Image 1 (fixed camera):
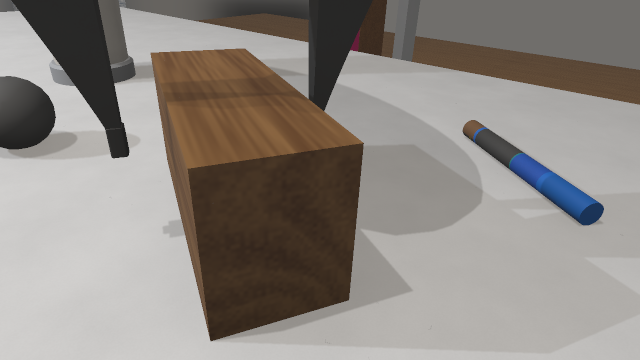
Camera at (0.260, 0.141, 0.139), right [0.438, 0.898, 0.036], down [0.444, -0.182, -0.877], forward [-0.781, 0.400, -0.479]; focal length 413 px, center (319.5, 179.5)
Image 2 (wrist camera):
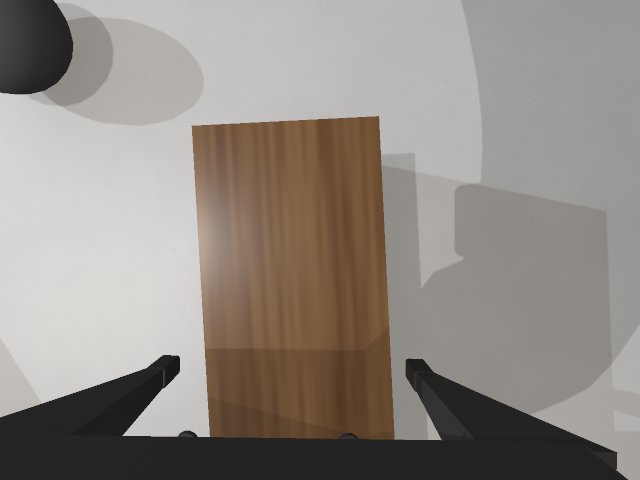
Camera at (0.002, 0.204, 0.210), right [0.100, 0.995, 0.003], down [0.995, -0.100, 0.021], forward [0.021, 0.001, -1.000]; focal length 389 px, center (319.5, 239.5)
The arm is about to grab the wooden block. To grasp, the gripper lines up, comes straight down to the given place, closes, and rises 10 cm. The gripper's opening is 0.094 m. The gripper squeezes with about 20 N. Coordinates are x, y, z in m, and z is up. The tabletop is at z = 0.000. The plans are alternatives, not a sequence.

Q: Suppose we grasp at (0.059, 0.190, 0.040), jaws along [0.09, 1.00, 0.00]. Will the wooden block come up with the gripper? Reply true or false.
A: true

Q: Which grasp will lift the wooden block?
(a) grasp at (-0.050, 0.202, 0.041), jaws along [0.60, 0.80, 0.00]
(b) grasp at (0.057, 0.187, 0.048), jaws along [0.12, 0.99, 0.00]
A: (b)
